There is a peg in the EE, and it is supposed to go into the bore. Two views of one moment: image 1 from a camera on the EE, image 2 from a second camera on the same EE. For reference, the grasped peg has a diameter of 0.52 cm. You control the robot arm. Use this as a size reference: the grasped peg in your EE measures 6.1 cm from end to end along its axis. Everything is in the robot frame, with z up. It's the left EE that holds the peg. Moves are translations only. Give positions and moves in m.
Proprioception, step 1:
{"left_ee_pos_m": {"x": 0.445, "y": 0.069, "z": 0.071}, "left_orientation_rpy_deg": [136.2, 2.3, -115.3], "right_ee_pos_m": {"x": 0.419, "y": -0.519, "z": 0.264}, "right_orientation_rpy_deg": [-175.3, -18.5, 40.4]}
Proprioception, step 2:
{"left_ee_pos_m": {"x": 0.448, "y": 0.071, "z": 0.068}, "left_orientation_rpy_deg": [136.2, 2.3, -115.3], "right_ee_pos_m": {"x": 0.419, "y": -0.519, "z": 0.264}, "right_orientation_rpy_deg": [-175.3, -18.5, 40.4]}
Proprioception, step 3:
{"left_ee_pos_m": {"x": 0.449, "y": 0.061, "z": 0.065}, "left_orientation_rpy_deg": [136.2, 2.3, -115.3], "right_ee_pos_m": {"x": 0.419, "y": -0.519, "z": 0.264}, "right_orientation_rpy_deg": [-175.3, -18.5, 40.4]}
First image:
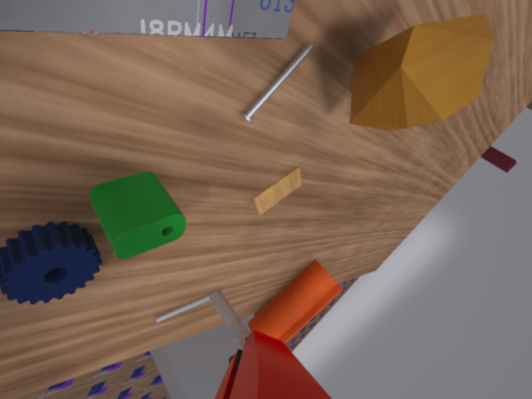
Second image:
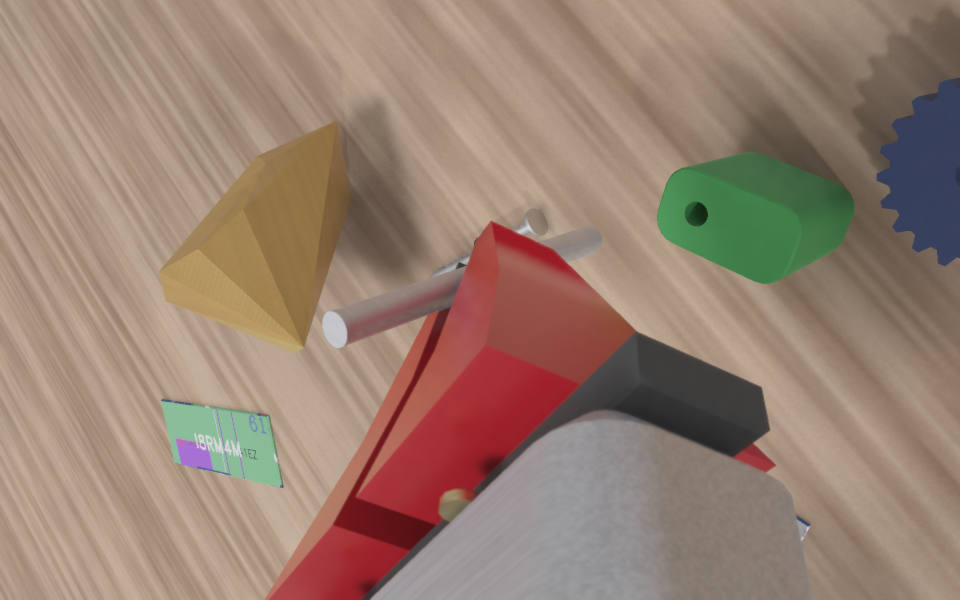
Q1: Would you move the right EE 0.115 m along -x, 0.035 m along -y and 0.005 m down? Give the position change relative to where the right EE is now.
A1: {"x": -0.115, "y": -0.035, "z": -0.005}
